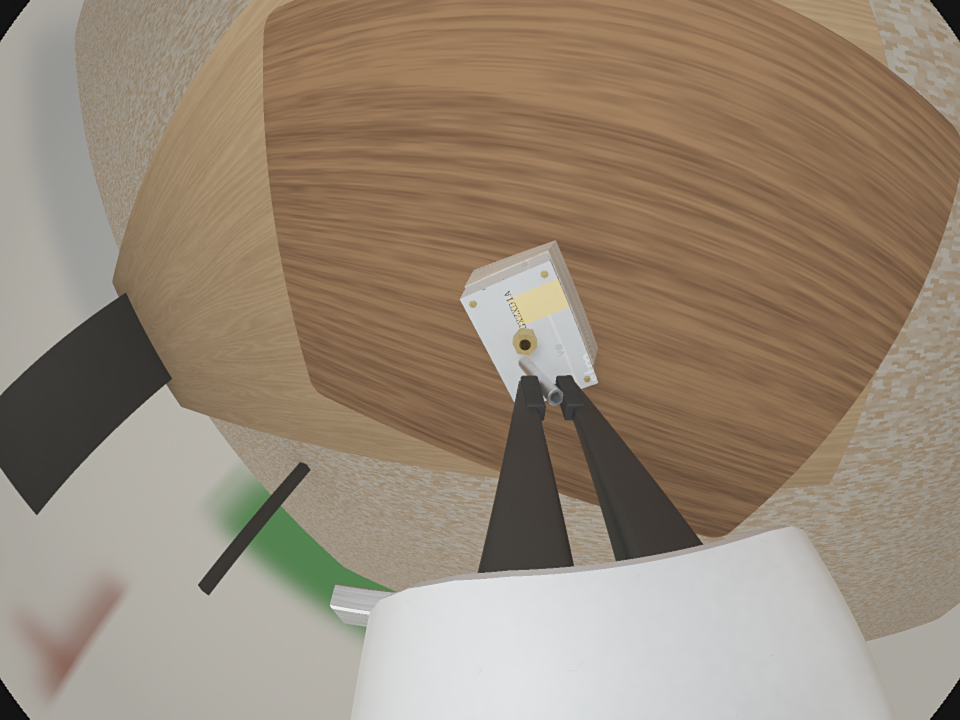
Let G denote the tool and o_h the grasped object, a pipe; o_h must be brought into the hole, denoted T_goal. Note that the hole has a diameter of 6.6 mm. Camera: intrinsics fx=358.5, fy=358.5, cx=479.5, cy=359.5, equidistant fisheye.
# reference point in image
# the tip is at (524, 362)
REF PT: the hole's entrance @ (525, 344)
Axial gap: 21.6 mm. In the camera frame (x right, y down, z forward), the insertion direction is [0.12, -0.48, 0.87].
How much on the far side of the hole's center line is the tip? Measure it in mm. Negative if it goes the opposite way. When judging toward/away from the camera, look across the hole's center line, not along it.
-0.8
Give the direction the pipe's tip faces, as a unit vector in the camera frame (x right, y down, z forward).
[-0.12, -0.25, 0.96]
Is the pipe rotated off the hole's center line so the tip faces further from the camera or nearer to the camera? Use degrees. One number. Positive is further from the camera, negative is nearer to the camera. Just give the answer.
14
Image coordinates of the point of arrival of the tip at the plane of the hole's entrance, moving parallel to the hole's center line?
(524, 343)
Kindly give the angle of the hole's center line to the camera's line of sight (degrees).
26 degrees
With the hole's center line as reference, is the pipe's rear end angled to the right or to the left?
right
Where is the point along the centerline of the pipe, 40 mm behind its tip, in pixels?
(548, 389)
